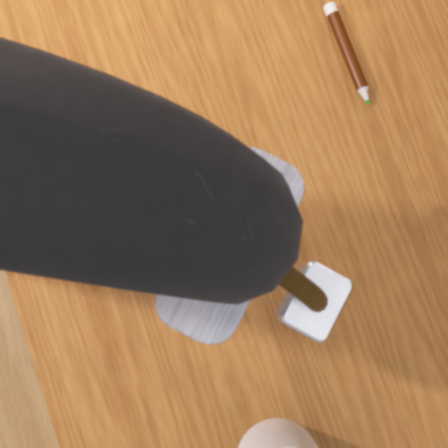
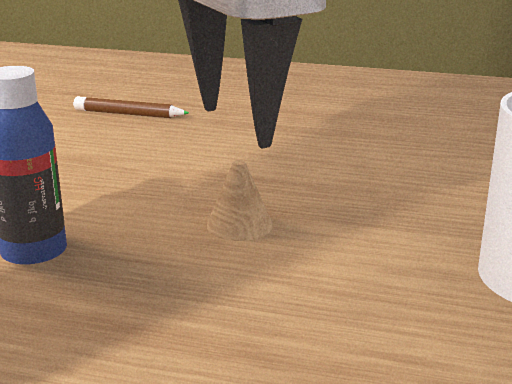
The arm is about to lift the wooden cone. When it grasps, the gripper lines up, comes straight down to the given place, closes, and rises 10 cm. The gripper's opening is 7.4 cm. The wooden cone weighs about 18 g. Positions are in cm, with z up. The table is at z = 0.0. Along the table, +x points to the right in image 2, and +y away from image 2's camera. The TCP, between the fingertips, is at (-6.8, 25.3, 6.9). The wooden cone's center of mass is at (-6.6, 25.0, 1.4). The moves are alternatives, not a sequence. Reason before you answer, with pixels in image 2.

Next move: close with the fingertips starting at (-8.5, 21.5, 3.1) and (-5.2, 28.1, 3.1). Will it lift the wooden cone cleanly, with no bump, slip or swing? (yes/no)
Open fingertips: (208, 206) and (260, 164)
Their height above the table: 3.1 cm
Way in: clear.
The fingers overlap it by 1.5 cm from their tips.
Width at the pads: 2.0 cm
Once gripped, the pads press on it about 20° from head-on.
Weight: about 18 g
Center of mass: (239, 206), 0.1 cm horizontally from the middle of where it's gripped
The pads can hold that.
Answer: yes

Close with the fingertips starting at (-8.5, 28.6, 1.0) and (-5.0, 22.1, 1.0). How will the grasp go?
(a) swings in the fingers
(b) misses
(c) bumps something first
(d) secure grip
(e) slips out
Open fingertips: (215, 189) and (265, 231)
Their height above the table: 1.0 cm
Way in: clear.
The fingers overlap it by 3.6 cm from their tips.
Width at the pads: 3.6 cm
Once gripped, the pads press on it about 20° from head-on.
Weight: about 18 g
Center of mass: (239, 206), 0.1 cm horizontally from the middle of where it's gripped
The pads can hold that.
Answer: d

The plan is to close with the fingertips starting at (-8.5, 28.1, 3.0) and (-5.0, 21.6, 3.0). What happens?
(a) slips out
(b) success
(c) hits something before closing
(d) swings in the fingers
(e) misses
Open fingertips: (214, 165) and (265, 206)
Their height above the table: 3.0 cm
Way in: clear.
The fingers overlap it by 1.6 cm from their tips.
Width at the pads: 2.0 cm
Once gripped, the pads press on it about 20° from head-on.
Weight: about 18 g
Center of mass: (239, 206), 0.1 cm horizontally from the middle of where it's gripped
The pads can hold that.
Answer: b

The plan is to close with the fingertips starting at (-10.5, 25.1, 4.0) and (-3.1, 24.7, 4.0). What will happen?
Open fingertips: (181, 170) and (293, 172)
Their height above the table: 4.0 cm
Way in: clear.
The fingers overlap it by 0.6 cm from their tips.
Width at the pads: 1.2 cm
Once gripped, the pads press on it about 20° from head-on.
Weight: about 18 g
Center of mass: (239, 206), 0.1 cm horizontally from the middle of where it's gripped
The pads can hold that.
Answer: It's held firmly, and lifts cleanly.

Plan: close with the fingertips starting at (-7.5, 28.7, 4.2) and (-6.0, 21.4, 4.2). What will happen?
Open fingertips: (228, 147) and (248, 191)
Their height above the table: 4.2 cm
Way in: clear.
The fingers overlap it by 0.4 cm from their tips.
Width at the pads: 1.1 cm
Once gripped, the pads press on it about 20° from head-on.
Weight: about 18 g
Center of mass: (239, 206), 0.1 cm horizontally from the middle of where it's gripped
The pads can hold that.
Answer: It's held firmly, and lifts cleanly.

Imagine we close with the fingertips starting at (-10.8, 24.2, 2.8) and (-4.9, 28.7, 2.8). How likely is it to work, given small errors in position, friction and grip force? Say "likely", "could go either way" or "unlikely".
Open fingertips: (176, 192) and (265, 165)
Their height above the table: 2.8 cm
Way in: clear.
Between the pads: nothing. They close 0.4 cm to the side of it.
Answer: unlikely
